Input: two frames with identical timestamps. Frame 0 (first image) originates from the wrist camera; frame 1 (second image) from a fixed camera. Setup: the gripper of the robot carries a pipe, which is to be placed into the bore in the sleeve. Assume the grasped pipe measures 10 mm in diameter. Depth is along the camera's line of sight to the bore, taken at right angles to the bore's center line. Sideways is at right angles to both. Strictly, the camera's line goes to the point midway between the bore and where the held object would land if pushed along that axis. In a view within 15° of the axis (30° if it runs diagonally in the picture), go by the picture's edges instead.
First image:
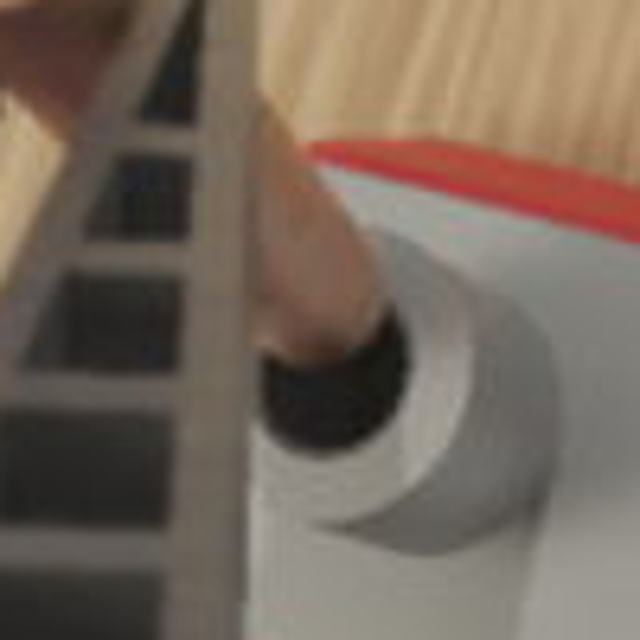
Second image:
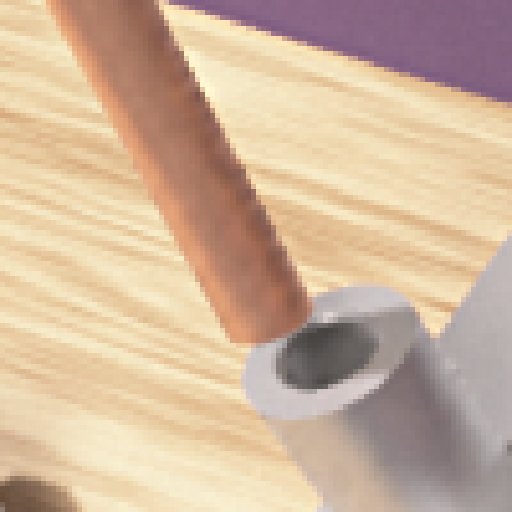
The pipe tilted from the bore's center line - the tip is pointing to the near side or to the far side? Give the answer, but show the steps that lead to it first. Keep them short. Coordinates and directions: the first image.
Tip at x=316, y=294
50 mm back along its center line: x=202, y=159
If it were straight, that would be at x=51, y=160
The difference has a component of 128.2 px to the near side
At about 15.69 px/mm, that's 128.2 / 15.69 = 8.2 mm
Its rear end leans asin(8.2 / 50) = 9° that way, so its tip points to the far side
=> Far side
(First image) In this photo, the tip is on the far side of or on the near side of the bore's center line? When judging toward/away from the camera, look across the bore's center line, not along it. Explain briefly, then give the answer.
The first image: tip at x=316, y=294, bore at x=330, y=369
The second image: tip at x=271, y=320, bore at x=328, y=350
Let g be the gap along the axis, d the offset away from the first image's camera, and s the offset downward in the first image
s ≈ -4.2 mm
In the first image it looks 3.2 mm out along the axis: 0.34 g + 0.94 d + 0.02 s = 3.2
In the second image it looks 5.9 mm out along the axis: 0.82 g - 0.25 d - 0.52 s = 5.9
Solving: g = 5.0 mm, d = 1.7 mm
=> Far side
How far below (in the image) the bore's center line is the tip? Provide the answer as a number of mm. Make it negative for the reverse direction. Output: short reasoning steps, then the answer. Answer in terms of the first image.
Tip at x=316, y=294, bore at x=330, y=369
Gap along the axis ≈ 5.1 mm
Pushed straight in, it lands at x=338, y=305
Its miss has a component of 61.0 px toward the top of the picture
Scale that way ≈ 14.63 px/mm
Offset = 61.0 / 14.63 = 4.2 mm
=> -4.2
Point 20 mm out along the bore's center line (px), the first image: x=238, y=327
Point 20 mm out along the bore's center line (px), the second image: x=237, y=219
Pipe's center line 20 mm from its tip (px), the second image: x=188, y=166
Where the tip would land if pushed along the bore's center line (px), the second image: x=294, y=352
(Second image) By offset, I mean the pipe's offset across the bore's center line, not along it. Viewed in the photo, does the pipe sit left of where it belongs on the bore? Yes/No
Yes
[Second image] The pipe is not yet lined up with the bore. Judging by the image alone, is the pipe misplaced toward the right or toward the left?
Toward the left
